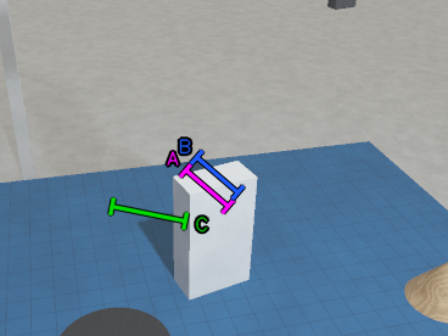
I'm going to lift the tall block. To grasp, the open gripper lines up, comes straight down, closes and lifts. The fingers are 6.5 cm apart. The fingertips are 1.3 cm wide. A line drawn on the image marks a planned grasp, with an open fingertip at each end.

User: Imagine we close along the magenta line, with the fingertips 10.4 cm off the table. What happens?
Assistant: It's held firmly, and lifts cleanly.
